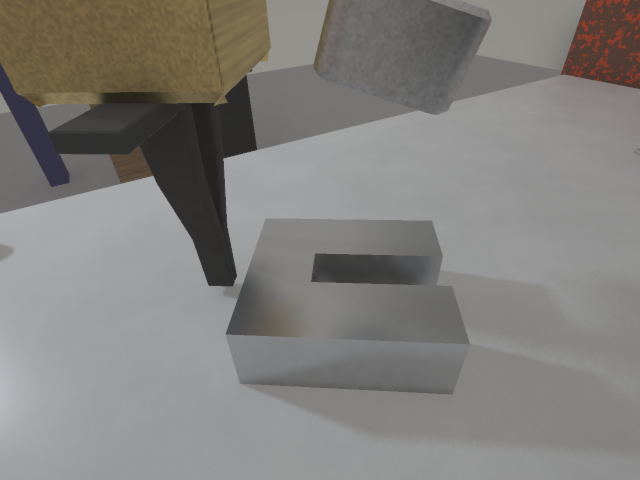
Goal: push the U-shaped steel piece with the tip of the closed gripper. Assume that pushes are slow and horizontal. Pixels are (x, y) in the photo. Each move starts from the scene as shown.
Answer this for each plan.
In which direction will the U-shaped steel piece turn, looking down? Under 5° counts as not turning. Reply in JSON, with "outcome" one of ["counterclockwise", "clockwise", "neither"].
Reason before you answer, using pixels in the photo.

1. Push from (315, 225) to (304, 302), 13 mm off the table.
Center of mass: (339, 293)
Looking along the push, its line passes 15 mm right of the center of mass.
Pushing on the right turns it counterclockwise.
Answer: {"outcome": "counterclockwise"}

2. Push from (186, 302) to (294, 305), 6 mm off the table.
Center of mass: (339, 293)
The line of the push goes through the center of mass.
That leaves almost no lever to turn it.
Answer: {"outcome": "neither"}

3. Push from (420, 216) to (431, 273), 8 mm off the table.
Center of mass: (339, 293)
Looking along the push, its line passes 43 mm left of the center of mass.
Pushing on the left turns it clockwise.
Answer: {"outcome": "clockwise"}

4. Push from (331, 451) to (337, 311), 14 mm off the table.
Center of mass: (339, 293)
The line of the push goes through the center of mass.
That leaves almost no lever to turn it.
Answer: {"outcome": "neither"}

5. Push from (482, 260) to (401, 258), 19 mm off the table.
Center of mass: (339, 293)
Looking along the push, its line passes 21 mm right of the center of mass.
Pushing on the right turns it counterclockwise.
Answer: {"outcome": "counterclockwise"}

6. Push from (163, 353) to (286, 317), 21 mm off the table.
Center of mass: (339, 293)
Looking along the push, its line passes 10 mm right of the center of mass.
Pushing on the right turns it counterclockwise.
Answer: {"outcome": "counterclockwise"}
